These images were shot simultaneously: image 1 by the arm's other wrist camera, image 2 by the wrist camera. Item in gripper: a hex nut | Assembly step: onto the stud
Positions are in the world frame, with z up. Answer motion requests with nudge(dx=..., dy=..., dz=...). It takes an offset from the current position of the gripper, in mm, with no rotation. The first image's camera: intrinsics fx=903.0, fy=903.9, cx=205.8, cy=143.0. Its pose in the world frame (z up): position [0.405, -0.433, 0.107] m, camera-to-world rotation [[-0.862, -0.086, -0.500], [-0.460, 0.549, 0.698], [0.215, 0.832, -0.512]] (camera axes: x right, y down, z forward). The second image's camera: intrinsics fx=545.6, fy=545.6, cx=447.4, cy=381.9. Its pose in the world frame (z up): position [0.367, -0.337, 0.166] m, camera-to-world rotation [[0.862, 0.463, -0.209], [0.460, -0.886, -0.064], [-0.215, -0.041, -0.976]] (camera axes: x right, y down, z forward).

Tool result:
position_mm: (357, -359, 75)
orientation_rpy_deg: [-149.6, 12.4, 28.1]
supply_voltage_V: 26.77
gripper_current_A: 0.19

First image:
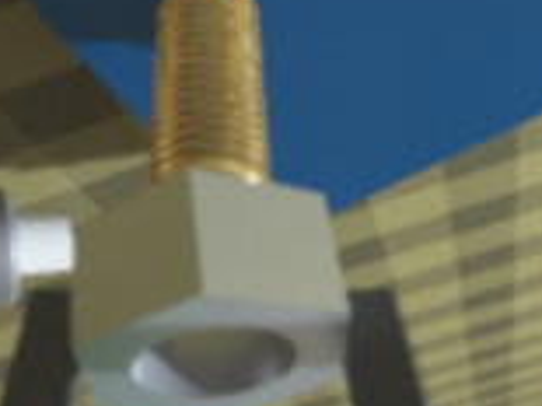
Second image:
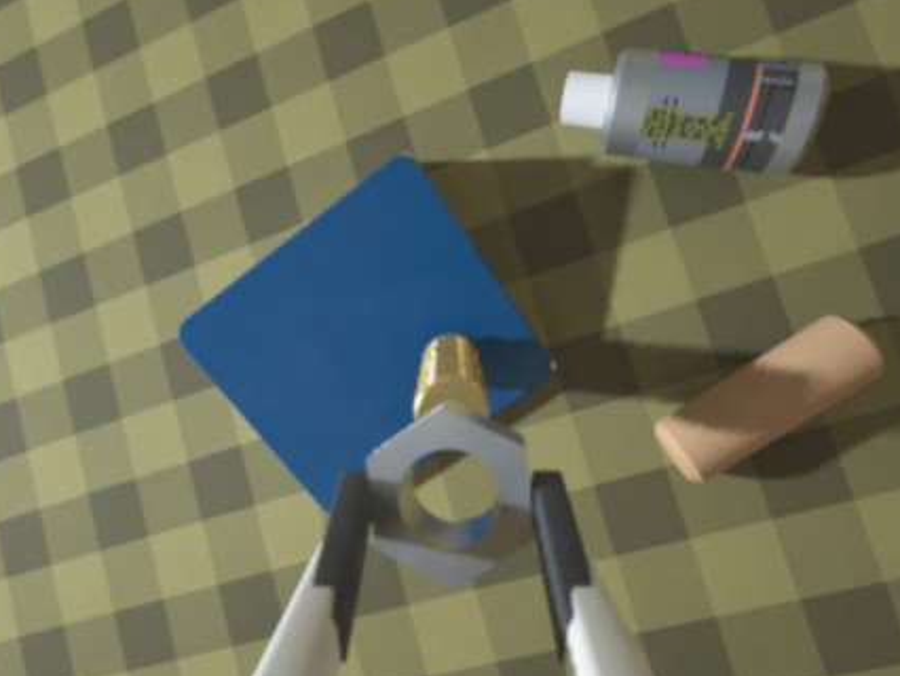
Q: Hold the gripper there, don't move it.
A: nudge(dx=0, dy=0, dz=0)
